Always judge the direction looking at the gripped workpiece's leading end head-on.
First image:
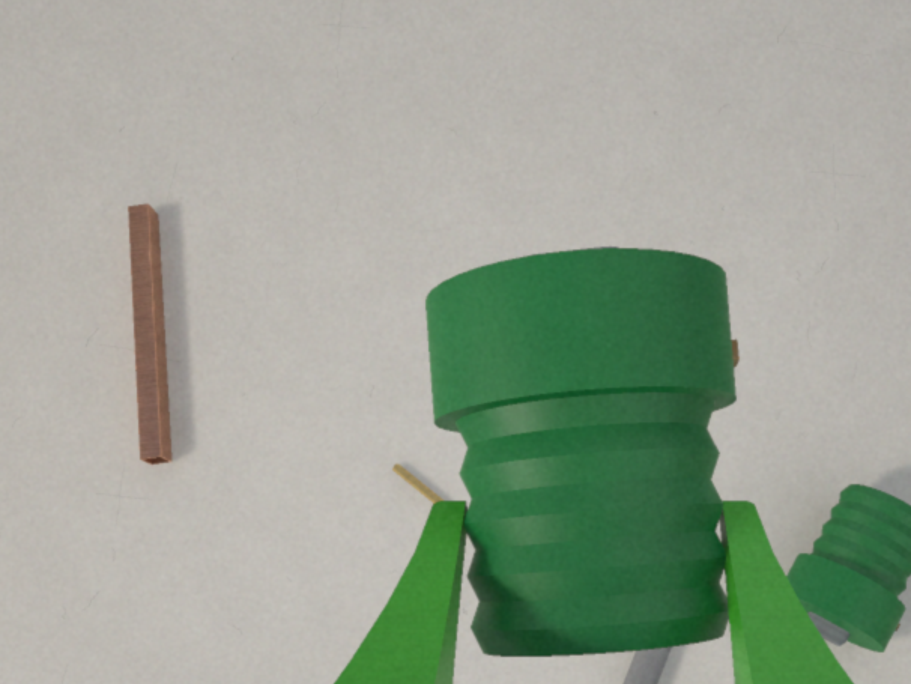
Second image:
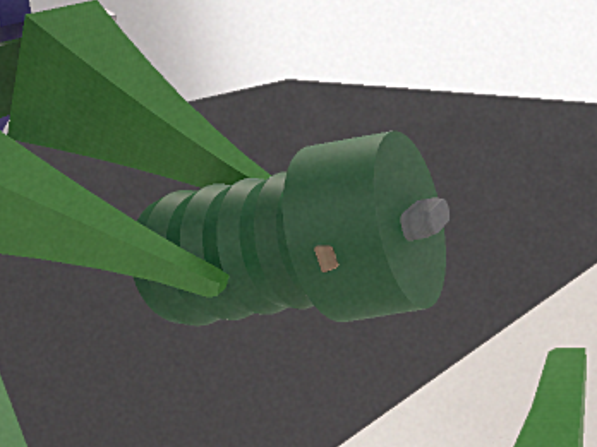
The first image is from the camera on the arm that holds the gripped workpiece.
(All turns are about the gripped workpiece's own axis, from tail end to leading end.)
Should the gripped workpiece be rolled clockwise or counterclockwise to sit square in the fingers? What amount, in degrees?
5° counterclockwise

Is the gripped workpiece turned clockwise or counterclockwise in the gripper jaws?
Clockwise
